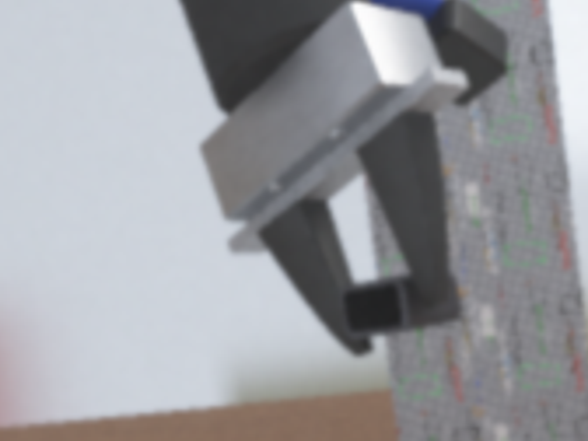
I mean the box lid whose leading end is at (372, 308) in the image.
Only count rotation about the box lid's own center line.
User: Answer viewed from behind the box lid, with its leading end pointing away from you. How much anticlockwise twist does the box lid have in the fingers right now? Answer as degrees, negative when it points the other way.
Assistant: 20

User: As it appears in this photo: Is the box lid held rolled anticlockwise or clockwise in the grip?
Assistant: Clockwise
